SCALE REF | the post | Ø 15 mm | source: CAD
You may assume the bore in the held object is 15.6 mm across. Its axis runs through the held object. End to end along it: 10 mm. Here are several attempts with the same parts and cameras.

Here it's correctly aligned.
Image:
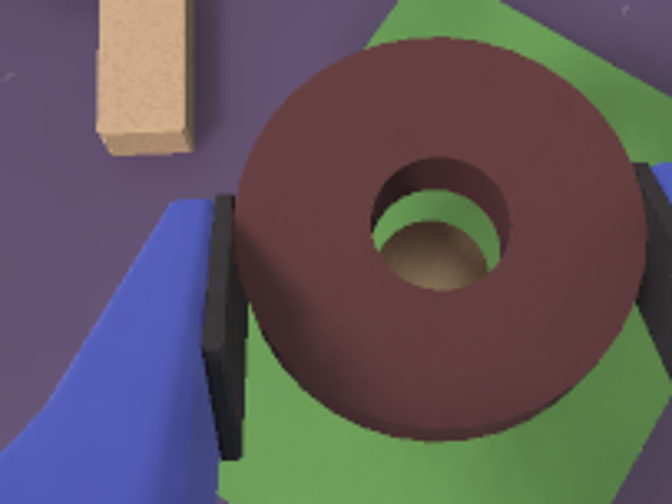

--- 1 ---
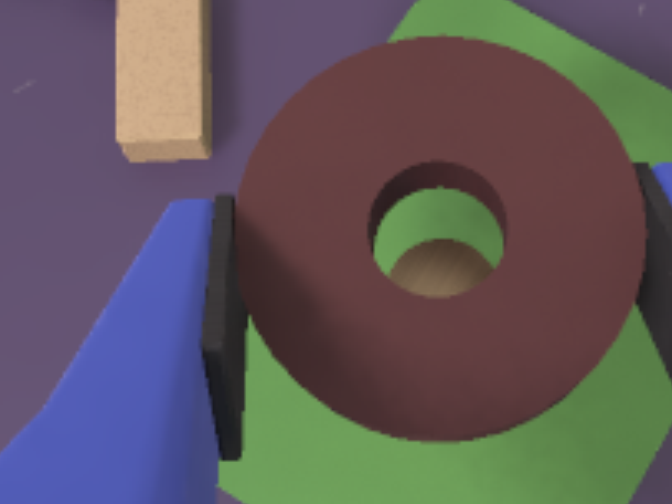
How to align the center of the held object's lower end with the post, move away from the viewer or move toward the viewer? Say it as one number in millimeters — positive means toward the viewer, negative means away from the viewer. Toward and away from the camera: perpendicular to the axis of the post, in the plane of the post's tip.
2

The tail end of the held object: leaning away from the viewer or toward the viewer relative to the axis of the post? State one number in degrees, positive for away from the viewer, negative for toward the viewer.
-3.3

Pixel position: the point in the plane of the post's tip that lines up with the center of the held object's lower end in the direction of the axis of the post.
(435, 276)

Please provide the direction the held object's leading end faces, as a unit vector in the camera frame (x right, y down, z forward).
[0.05, 0.22, 0.98]

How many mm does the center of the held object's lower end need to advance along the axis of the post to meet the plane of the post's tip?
Hard to tell from nearly end-on: about 2 to 17 mm. A look from the side would settle it.

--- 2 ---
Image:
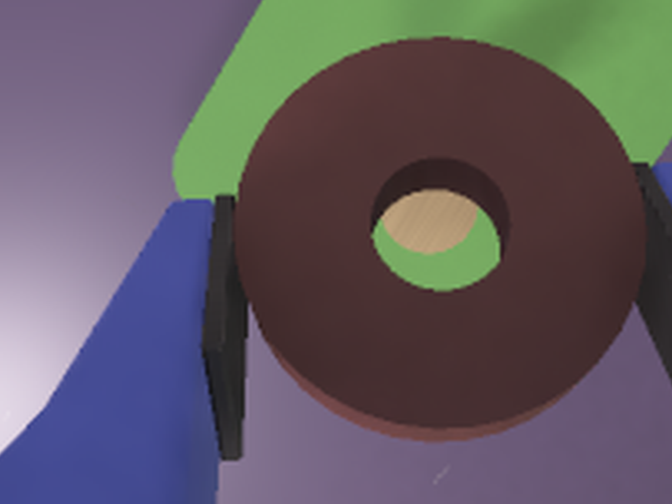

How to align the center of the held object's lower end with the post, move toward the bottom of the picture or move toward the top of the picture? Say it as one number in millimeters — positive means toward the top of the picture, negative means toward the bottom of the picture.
-2

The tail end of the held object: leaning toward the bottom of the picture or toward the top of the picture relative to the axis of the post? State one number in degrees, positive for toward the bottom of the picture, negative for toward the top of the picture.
-31.6

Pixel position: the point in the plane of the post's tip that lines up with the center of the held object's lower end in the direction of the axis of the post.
(428, 195)

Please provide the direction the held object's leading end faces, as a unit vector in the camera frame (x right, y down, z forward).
[-0.03, 0.29, 0.96]

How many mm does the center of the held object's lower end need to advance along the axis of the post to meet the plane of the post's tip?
Hard to tell from nearly end-on: about 24 to 41 mm. A look from the side would settle it.

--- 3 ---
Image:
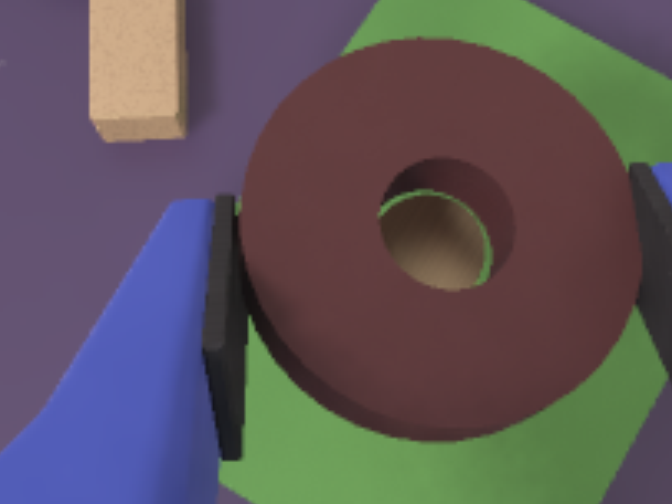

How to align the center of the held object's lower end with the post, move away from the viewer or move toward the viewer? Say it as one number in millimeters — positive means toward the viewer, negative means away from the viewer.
-3

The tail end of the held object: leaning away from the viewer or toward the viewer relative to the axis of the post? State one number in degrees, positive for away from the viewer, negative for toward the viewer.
2.2

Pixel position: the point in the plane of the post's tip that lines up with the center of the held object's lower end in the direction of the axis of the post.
(425, 271)

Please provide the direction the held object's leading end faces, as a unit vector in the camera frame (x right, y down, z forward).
[-0.19, 0.29, 0.94]

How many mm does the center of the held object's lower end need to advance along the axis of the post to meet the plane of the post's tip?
8 mm

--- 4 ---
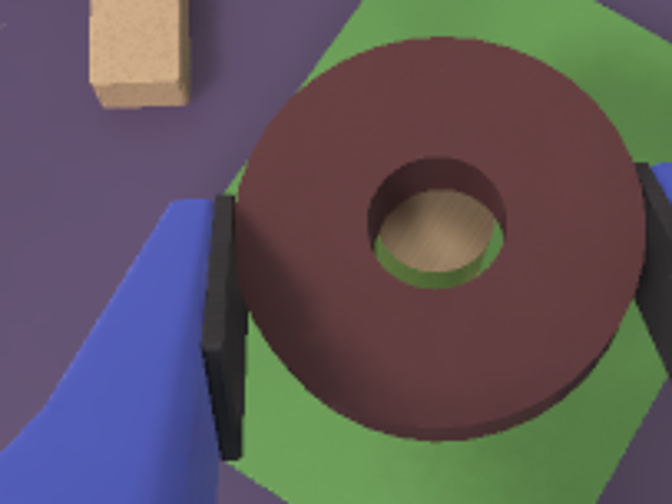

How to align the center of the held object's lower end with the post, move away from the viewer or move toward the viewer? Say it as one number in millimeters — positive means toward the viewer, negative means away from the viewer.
-5

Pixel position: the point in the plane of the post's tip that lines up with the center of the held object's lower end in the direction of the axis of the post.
(438, 256)

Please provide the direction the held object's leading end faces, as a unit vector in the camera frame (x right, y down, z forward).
[0.07, 0.29, 0.95]

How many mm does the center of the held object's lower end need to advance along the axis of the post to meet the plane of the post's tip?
2 mm

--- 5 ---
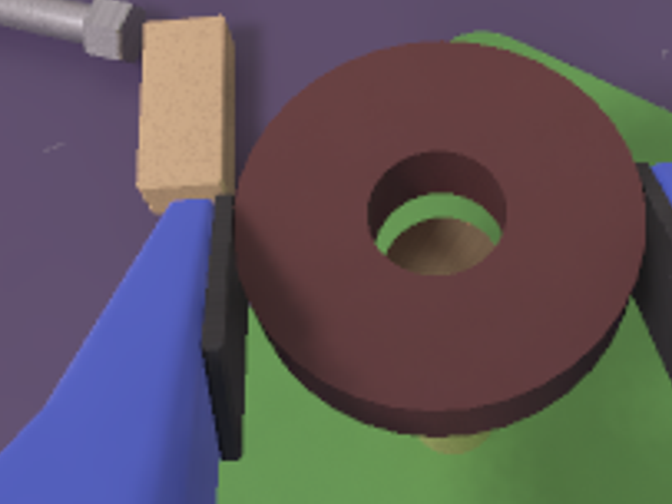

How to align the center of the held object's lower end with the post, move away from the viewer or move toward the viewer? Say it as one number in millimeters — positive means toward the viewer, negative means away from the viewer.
0

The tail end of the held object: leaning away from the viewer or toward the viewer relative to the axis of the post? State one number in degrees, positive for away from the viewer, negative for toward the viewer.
-0.1

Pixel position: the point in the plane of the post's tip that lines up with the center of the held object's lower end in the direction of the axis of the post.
(441, 270)

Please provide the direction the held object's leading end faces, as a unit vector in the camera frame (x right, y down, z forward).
[0.07, 0.41, 0.91]

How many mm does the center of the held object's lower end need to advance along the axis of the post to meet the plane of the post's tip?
6 mm

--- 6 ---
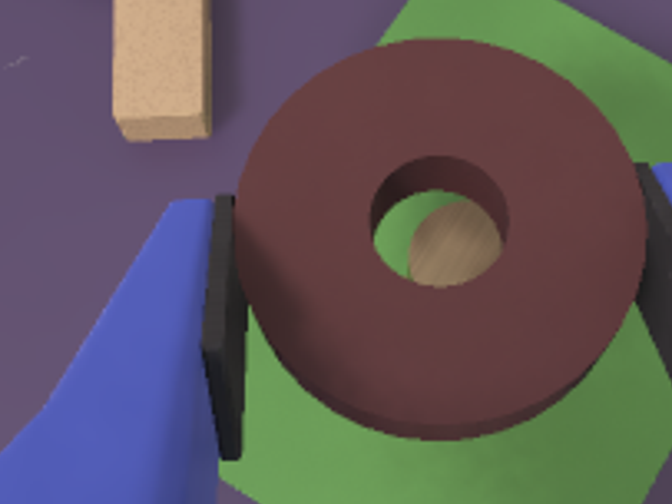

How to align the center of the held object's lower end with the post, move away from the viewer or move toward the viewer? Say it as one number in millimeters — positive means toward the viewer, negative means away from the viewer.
-1

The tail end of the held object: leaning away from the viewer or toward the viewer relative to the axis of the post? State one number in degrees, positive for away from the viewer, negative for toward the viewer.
1.3

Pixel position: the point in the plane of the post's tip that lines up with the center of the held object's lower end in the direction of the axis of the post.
(435, 260)

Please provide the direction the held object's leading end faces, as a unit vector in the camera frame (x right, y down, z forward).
[0.01, 0.32, 0.95]

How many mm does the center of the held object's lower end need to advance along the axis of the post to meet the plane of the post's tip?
4 mm
